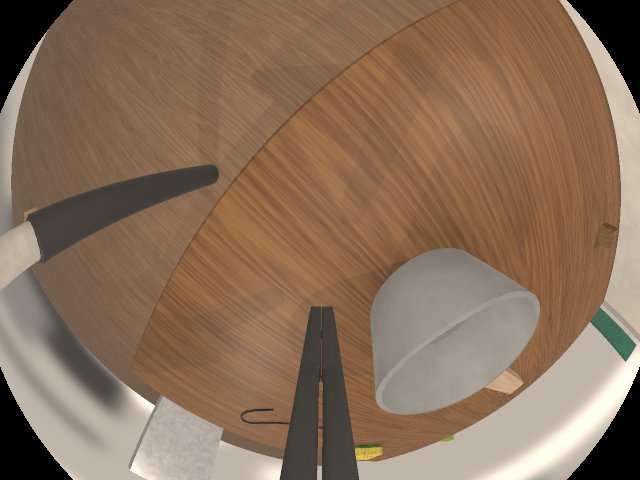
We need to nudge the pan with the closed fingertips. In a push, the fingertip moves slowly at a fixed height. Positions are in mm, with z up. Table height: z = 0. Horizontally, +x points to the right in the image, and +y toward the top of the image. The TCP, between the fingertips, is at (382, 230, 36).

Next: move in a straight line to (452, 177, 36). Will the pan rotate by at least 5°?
Yes.

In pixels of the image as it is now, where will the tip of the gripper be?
(420, 363)

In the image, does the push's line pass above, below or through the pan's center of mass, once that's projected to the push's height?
Below it
